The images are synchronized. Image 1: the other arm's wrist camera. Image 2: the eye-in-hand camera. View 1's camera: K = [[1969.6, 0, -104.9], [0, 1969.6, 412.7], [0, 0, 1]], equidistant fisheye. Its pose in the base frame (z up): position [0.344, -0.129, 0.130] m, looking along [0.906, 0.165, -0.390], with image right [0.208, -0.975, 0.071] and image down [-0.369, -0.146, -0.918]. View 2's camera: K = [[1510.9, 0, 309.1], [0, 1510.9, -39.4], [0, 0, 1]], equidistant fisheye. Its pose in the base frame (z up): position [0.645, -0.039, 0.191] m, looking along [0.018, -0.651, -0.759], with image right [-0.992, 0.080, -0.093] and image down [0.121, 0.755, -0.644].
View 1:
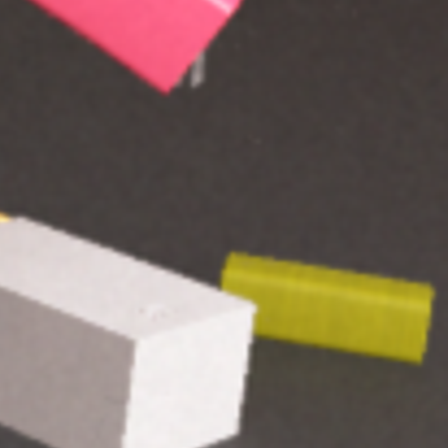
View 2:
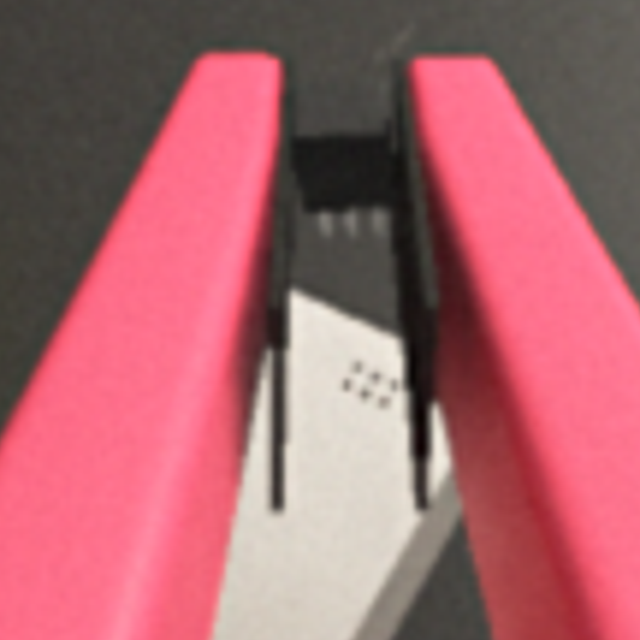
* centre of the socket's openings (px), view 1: (156, 311)
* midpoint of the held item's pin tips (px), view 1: (188, 82)
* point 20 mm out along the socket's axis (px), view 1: (170, 194)
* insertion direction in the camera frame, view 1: [-0.07, 0.92, 0.39]
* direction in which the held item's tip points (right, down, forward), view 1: [-0.07, 0.92, 0.39]
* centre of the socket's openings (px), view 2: (369, 385)
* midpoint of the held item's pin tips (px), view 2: (353, 219)
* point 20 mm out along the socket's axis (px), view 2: (358, 311)
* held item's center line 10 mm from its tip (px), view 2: (345, 165)
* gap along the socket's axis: 39 mm
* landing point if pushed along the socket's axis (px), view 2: (375, 380)
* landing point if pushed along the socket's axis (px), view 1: (159, 313)
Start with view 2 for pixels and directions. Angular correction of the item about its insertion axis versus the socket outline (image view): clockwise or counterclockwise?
clockwise
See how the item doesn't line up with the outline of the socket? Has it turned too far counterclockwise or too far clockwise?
counterclockwise
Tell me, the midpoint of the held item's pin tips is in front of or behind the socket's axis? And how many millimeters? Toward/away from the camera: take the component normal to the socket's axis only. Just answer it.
1 mm behind
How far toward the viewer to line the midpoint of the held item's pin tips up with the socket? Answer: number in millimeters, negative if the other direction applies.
1
